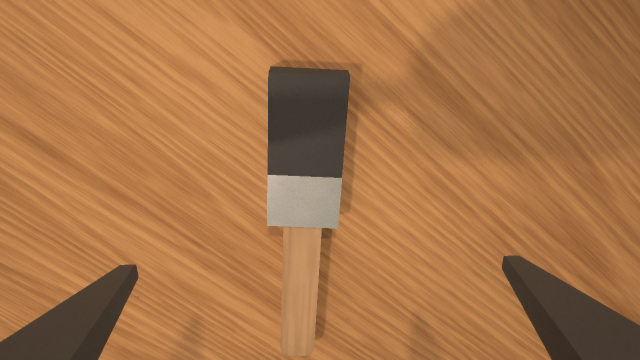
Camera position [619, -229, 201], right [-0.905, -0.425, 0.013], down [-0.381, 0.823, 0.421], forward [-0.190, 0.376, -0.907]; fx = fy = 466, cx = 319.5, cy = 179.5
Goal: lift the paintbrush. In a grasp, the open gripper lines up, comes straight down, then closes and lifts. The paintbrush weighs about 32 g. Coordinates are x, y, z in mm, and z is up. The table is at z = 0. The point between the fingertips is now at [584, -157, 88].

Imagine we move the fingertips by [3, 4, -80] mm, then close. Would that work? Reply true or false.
true

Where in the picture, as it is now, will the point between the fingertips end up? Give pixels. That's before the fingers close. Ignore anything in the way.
[308, 166]

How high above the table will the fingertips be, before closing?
7 mm
